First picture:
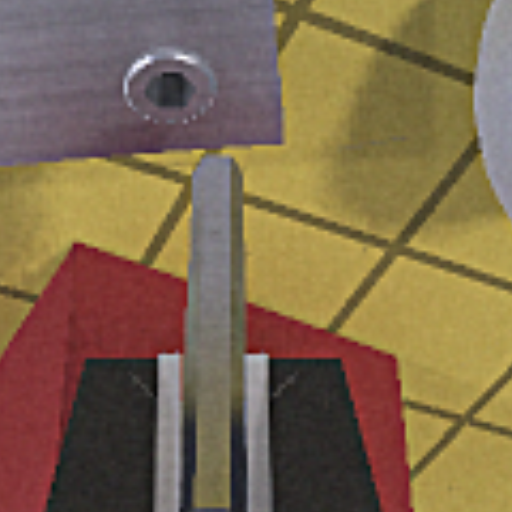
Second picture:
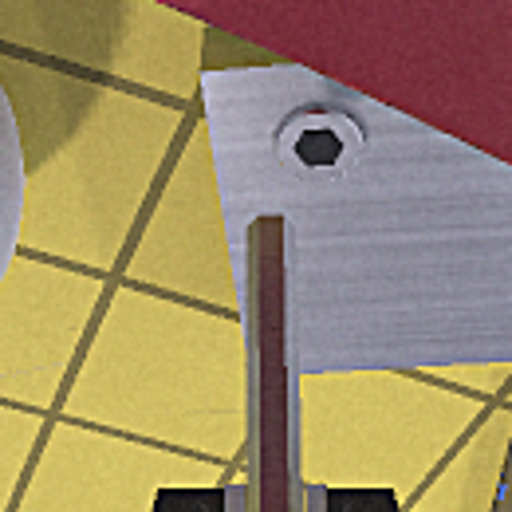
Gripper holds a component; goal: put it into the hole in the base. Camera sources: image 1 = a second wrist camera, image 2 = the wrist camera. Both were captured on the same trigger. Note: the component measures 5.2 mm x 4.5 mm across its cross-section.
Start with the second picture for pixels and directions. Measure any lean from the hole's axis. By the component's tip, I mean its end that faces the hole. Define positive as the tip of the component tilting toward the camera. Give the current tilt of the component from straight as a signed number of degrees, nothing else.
12
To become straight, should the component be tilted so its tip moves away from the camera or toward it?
It should be tilted so its tip moves away from the camera.
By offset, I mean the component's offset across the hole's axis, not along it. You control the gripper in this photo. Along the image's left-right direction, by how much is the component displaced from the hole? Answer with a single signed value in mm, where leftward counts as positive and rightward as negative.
+5 mm
